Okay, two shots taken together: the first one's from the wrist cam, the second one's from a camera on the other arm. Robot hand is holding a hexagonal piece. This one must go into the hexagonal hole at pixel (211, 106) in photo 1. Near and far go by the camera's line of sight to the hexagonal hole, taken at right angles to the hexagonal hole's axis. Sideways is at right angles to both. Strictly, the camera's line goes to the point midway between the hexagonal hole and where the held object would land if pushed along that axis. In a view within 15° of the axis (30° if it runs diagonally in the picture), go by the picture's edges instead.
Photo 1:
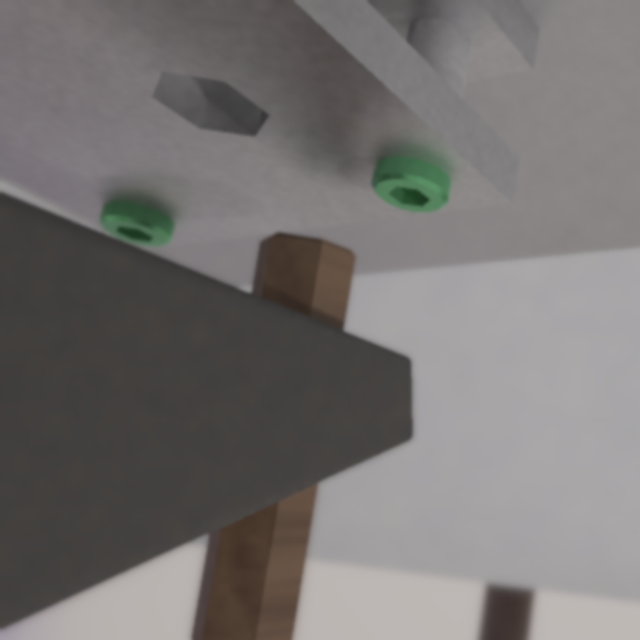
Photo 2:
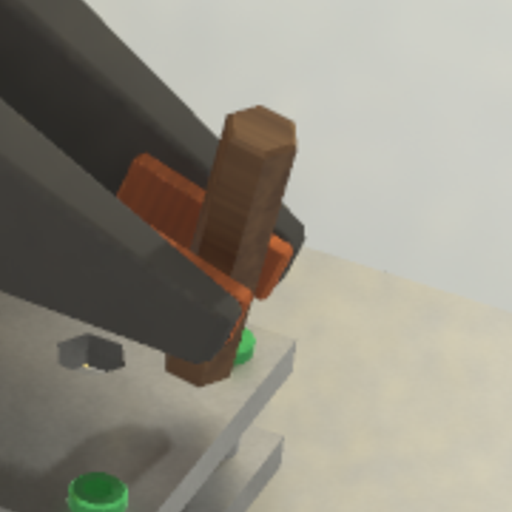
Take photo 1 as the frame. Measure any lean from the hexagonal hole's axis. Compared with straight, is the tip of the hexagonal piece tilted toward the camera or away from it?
The tip is tilted 12° toward the camera.
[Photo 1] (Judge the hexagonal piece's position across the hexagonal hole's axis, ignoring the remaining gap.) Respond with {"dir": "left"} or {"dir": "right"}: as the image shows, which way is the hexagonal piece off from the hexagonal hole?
{"dir": "right"}
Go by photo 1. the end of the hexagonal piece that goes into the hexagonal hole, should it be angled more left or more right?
right
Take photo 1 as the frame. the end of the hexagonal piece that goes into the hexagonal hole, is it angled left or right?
left
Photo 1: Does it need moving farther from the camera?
No.
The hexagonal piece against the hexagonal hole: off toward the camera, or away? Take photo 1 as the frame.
away
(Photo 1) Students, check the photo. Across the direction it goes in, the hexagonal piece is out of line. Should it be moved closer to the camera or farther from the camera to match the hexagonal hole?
Closer
